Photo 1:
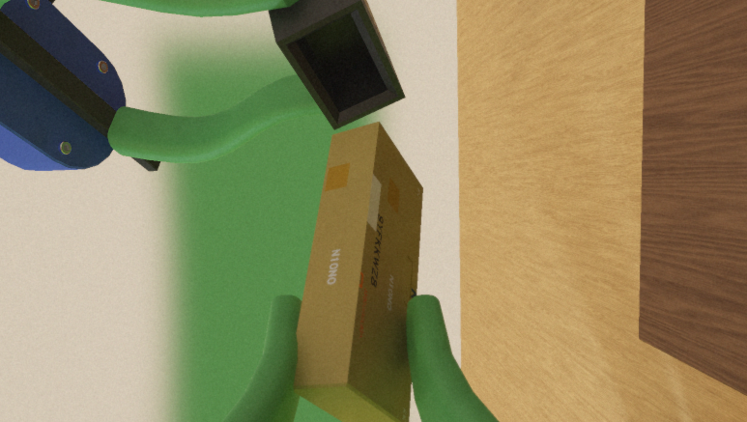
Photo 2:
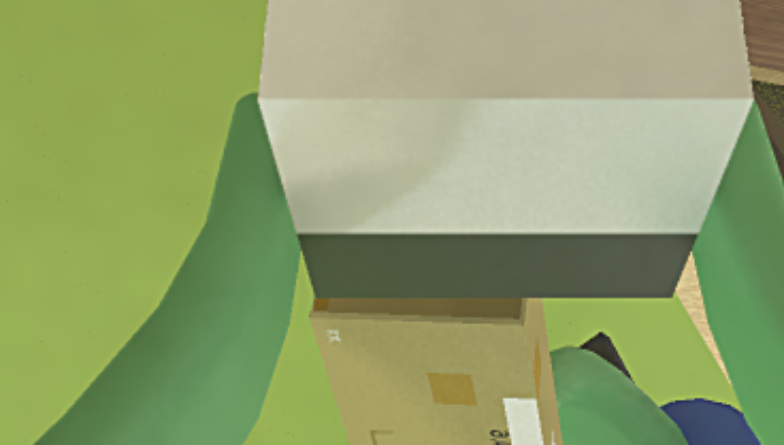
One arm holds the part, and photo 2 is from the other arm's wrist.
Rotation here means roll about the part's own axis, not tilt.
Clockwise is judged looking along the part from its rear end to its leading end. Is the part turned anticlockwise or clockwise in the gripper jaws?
Anticlockwise
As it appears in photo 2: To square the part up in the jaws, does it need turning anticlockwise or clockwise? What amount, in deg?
29 deg anticlockwise
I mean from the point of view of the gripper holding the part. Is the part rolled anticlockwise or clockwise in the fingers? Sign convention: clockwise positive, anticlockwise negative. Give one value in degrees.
-29
